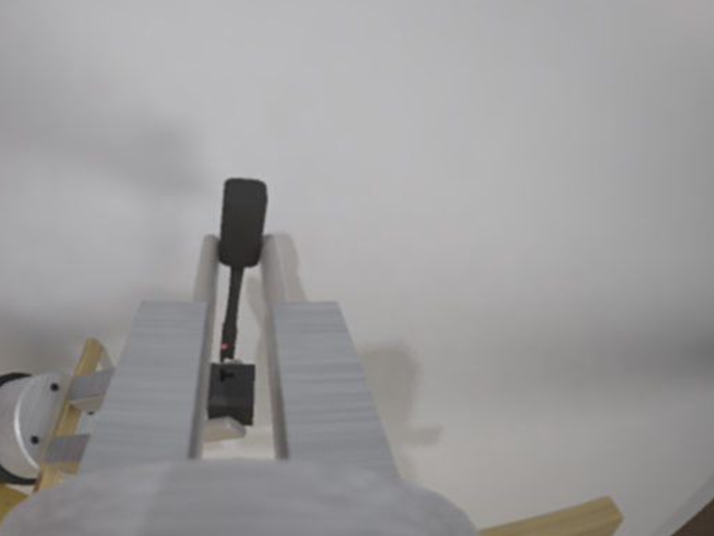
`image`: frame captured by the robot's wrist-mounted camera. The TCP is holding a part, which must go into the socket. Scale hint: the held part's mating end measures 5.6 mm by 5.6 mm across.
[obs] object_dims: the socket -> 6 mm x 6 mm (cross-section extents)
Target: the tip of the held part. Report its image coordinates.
[226, 357]
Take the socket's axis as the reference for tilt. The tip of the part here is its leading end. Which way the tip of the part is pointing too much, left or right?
It points too much to the left.
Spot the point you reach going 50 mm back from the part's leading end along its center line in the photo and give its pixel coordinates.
[238, 259]
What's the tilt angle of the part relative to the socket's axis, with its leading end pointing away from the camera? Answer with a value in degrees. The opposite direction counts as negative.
-4
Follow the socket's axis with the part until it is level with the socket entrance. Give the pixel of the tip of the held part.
[226, 368]
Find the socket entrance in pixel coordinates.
[226, 374]
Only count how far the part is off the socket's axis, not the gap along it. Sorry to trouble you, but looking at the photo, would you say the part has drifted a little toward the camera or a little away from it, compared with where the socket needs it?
away
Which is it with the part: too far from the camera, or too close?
Too far from the camera, 3 mm.
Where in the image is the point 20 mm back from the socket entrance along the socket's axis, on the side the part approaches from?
[225, 345]
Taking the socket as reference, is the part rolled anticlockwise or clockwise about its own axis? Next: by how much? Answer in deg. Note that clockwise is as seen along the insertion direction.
Hard to tell from this view: somewhere between 5° clockwise and 24° anticlockwise. A closer look or another angle would help.
